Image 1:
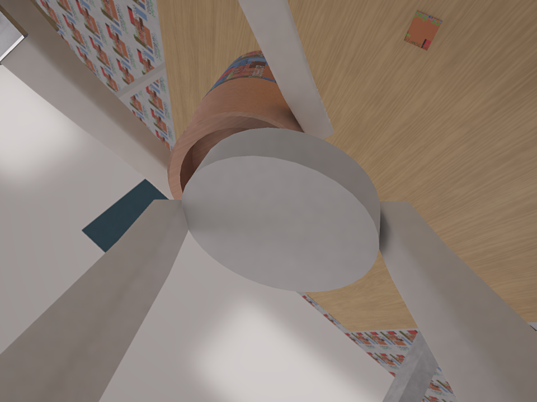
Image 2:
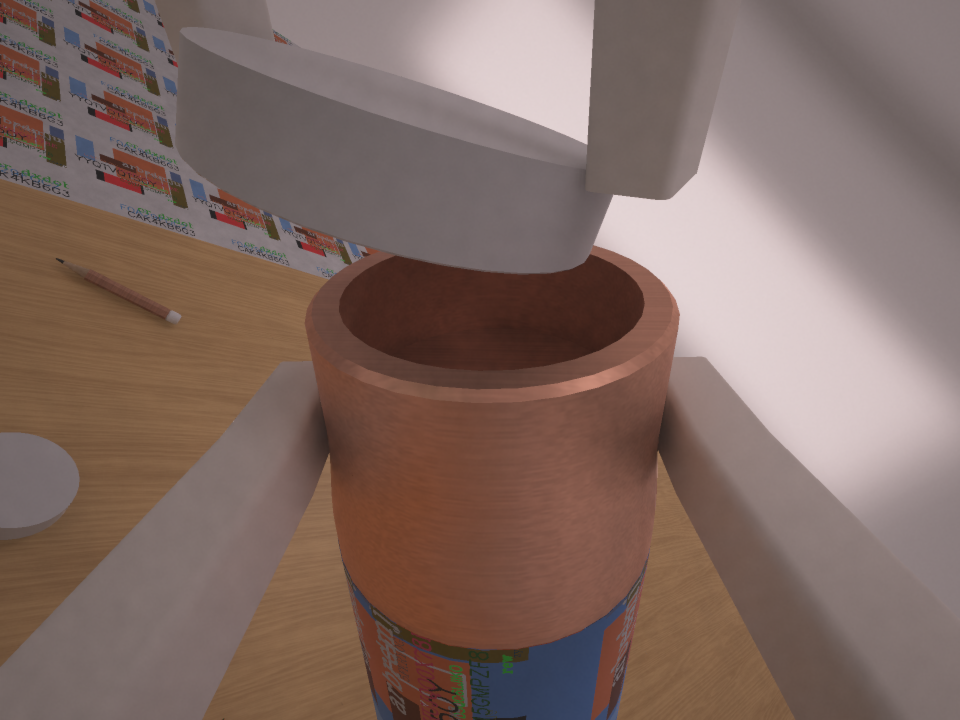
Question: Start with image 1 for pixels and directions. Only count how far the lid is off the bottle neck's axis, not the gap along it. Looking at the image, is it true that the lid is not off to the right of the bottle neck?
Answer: No
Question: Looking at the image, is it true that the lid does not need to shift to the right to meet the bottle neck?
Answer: Yes
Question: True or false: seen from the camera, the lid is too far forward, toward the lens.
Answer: True
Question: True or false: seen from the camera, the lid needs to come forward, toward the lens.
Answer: False
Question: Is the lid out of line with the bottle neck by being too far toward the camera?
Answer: Yes
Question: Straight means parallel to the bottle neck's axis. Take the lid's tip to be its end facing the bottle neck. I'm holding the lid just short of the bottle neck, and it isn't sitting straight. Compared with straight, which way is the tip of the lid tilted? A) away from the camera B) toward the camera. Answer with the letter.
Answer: B
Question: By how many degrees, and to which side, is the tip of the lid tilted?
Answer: 12° to the right
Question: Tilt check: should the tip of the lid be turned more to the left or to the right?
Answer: left
